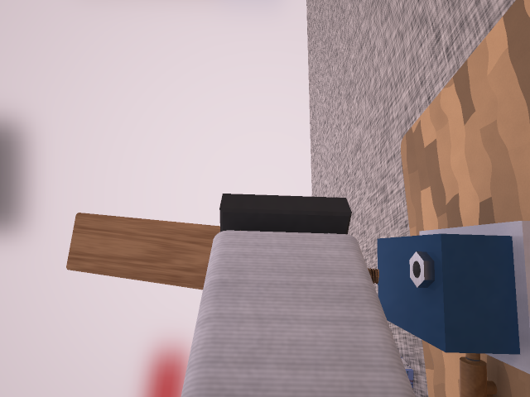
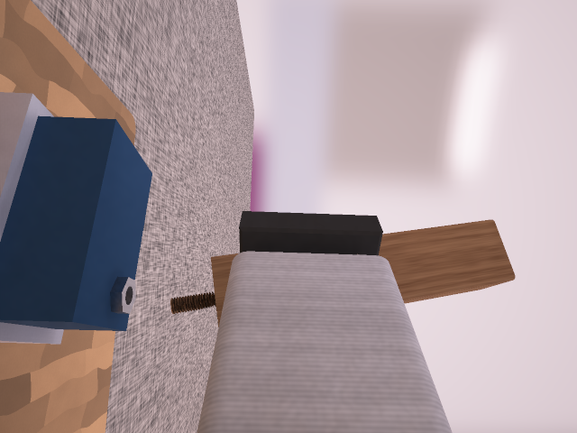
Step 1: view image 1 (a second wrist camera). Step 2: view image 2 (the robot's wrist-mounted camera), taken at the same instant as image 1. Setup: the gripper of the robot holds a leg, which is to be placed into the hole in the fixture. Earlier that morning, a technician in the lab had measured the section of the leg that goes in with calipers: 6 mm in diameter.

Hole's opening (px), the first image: (416, 269)
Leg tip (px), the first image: (378, 276)
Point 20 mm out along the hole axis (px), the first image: (366, 267)
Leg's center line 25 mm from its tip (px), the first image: (313, 268)
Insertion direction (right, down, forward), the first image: [1.00, 0.03, 0.02]
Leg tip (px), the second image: (171, 306)
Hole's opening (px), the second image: (129, 295)
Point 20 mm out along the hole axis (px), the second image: (184, 297)
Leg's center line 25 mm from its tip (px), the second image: (241, 294)
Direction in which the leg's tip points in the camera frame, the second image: [-0.98, 0.13, -0.16]
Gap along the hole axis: 16.8 mm
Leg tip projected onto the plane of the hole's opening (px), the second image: (124, 304)
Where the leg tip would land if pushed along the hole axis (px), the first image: (421, 277)
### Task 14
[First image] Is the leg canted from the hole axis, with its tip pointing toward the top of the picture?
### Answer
No
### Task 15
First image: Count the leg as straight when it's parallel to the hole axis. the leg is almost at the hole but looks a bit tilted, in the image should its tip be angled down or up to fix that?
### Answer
its tip should be angled up.
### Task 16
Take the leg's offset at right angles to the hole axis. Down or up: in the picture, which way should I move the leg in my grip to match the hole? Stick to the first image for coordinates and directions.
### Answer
up
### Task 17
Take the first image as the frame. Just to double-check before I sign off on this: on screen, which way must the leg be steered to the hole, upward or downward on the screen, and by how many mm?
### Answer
Upward, 3.2 mm
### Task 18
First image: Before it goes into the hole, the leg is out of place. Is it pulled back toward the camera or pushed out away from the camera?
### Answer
Pulled back
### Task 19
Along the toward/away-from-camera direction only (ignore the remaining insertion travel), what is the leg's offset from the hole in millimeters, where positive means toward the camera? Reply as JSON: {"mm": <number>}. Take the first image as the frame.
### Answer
{"mm": 3.5}
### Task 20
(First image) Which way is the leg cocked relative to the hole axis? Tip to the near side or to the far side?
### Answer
Near side
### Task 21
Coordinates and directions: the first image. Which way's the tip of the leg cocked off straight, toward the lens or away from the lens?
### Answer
Toward
